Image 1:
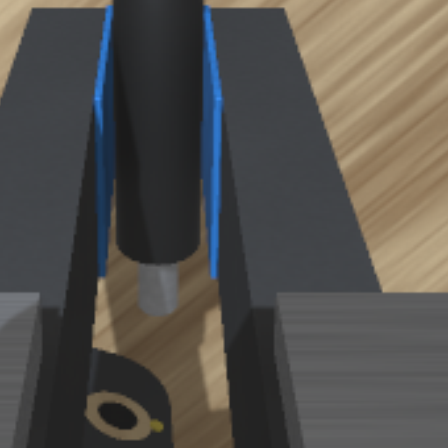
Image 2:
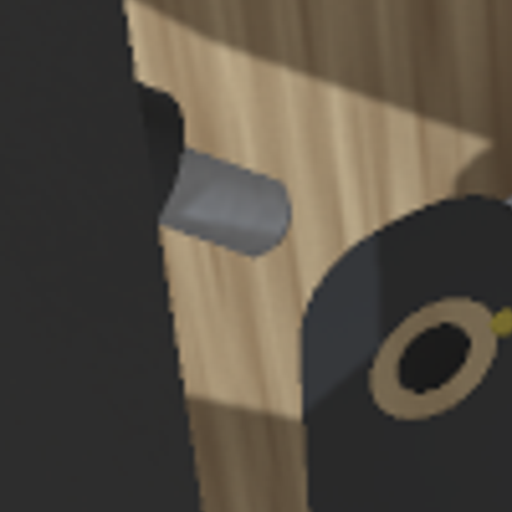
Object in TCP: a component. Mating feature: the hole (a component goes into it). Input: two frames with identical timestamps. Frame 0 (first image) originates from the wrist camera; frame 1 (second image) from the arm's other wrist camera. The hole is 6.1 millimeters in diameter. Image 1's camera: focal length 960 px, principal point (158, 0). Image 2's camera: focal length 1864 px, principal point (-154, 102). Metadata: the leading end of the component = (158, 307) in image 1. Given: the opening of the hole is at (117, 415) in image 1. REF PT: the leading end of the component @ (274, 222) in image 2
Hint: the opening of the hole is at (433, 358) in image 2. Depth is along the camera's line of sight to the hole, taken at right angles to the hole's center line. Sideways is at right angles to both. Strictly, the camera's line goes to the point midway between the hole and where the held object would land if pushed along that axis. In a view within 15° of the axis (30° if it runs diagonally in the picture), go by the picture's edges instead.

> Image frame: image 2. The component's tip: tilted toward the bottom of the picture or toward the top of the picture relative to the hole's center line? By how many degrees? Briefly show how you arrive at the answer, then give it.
Tip at (274, 222)
10 mm back along its center line: (148, 177)
If it were straight, that would be at (182, 130)
The difference has a component of 56.9 px toward the bottom of the picture
At about 15.33 px/mm, that's 56.9 / 15.33 = 3.7 mm
Its back end leans asin(3.7 / 10) = 22° that way, so its tip points toward the top of the picture
Final answer: 22° up

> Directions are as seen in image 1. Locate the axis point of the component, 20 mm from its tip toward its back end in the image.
(158, 181)

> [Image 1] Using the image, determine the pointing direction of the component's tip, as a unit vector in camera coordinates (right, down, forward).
[0.00, 0.94, 0.35]

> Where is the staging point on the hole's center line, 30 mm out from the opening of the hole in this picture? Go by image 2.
(172, 97)

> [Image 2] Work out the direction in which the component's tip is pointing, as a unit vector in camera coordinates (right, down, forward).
[0.90, 0.32, 0.31]

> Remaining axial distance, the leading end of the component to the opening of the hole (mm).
18.4 mm

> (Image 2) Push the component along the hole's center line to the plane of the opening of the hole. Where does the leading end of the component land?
(430, 377)

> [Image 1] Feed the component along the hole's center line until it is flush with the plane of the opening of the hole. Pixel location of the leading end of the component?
(114, 421)
